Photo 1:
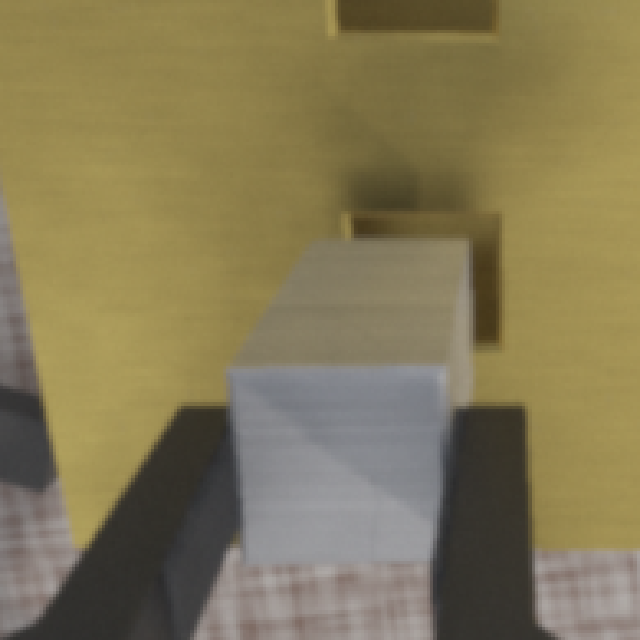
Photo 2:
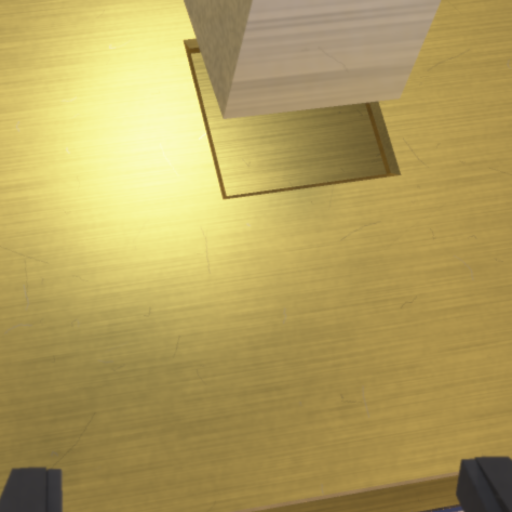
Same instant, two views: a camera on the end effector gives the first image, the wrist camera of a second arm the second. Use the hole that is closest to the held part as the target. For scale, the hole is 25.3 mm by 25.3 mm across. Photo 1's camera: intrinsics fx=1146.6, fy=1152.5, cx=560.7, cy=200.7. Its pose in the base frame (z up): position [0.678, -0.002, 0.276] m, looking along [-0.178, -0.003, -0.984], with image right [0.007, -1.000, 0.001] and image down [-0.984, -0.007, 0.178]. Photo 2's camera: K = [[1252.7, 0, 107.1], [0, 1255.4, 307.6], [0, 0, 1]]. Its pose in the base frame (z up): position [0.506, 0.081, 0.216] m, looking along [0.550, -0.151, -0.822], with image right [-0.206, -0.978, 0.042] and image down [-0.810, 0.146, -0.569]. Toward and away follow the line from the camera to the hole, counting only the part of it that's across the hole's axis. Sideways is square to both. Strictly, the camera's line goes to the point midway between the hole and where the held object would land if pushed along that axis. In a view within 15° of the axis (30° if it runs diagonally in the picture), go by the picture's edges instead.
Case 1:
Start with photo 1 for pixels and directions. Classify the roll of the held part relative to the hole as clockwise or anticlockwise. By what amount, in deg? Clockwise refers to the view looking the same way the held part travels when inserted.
0°

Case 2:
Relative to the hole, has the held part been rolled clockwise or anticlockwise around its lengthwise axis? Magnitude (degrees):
0°
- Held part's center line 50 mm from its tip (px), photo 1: x=348, y=448

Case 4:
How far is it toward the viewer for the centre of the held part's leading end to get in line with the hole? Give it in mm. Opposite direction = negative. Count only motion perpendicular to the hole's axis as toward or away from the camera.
-1.2

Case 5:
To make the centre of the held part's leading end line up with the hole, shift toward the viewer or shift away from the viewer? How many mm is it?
Away, 1.2 mm
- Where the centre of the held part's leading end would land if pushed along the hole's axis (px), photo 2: x=264, y=96
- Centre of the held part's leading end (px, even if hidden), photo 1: x=394, y=311
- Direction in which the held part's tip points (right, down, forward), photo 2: [-0.08, 0.52, 0.85]
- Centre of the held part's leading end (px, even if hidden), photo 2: x=284, y=44
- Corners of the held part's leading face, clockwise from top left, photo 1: x=319, y=244, x=463, y=242, x=466, y=377, x=326, y=379
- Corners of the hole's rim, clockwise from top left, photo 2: x=190, y=44, x=348, y=25, x=393, y=170, x=227, y=192
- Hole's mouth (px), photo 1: x=425, y=284
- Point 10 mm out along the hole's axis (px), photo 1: x=418, y=312
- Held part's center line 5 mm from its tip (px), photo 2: x=292, y=18
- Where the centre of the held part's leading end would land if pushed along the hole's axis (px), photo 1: x=404, y=273
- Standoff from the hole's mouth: 13.9 mm

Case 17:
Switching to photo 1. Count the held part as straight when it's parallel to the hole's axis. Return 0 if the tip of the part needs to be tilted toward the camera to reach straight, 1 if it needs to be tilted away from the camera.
0

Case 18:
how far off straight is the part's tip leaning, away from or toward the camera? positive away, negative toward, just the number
+10°
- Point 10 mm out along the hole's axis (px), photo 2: x=306, y=70
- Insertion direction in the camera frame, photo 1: [0.00, -0.40, 0.92]
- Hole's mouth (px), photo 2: x=290, y=106

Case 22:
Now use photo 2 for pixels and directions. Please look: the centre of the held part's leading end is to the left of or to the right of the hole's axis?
Left

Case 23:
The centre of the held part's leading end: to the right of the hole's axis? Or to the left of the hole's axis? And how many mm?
Left, 4.1 mm

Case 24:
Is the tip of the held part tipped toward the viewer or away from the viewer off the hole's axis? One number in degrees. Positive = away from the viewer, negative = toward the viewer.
-9

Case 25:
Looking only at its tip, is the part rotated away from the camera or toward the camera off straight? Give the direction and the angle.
Toward the camera, 9°
